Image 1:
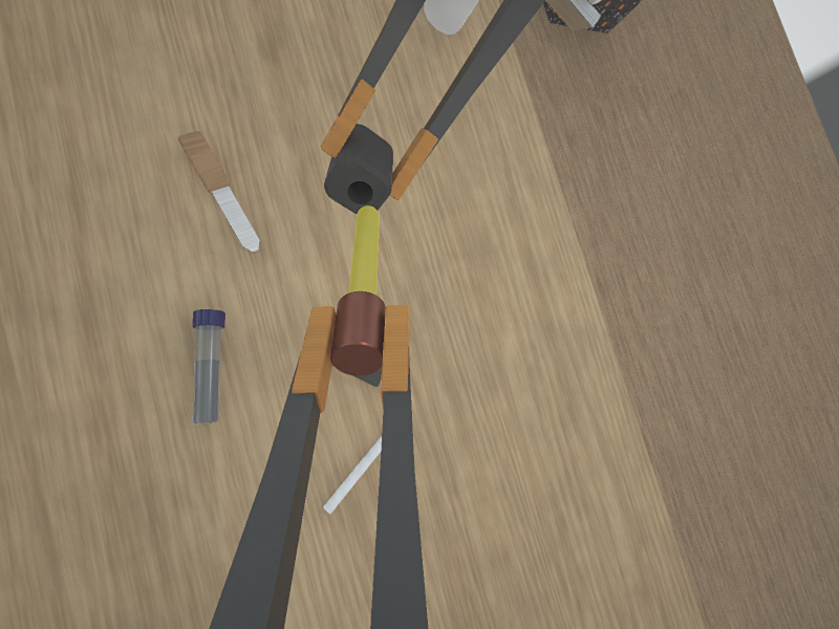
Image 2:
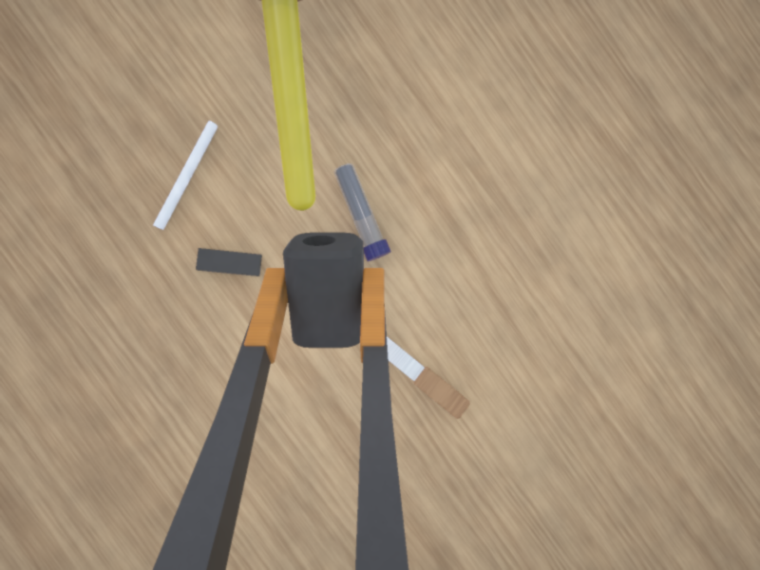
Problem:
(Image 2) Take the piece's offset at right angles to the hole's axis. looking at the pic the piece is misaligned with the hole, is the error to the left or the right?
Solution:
to the left
